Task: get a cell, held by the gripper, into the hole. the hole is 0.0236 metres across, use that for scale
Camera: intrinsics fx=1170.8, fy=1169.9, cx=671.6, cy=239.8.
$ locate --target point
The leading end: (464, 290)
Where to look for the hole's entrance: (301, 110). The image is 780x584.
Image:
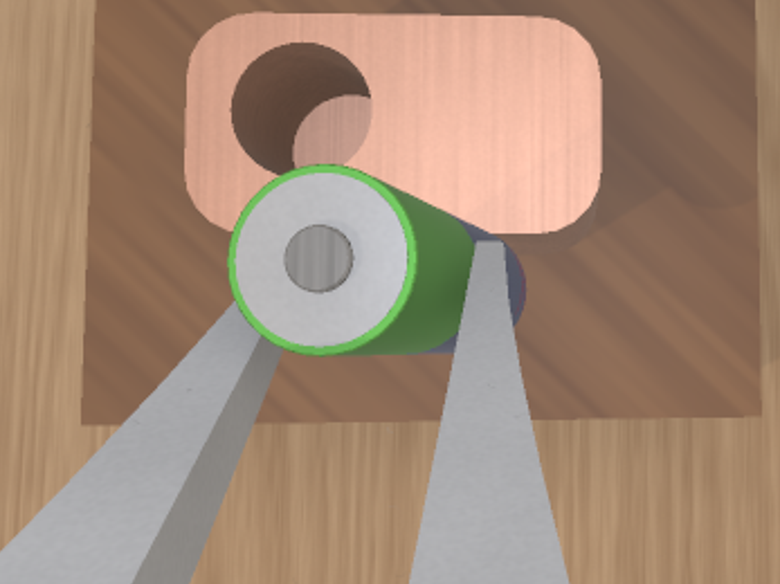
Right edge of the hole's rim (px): (372, 111)
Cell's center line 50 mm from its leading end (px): (376, 271)
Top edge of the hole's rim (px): (303, 42)
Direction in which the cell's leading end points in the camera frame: [0.05, 0.09, 0.99]
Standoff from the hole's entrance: 2 mm
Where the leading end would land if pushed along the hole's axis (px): (466, 290)

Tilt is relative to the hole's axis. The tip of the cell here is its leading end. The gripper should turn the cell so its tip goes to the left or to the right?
So the tip goes to the left.

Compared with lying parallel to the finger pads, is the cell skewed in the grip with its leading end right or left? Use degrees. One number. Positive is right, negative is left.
7.1

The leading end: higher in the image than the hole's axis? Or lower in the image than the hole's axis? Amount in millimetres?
Lower, 31 mm

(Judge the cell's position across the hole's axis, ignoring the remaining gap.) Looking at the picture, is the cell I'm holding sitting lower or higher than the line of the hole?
lower
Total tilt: 7.1°
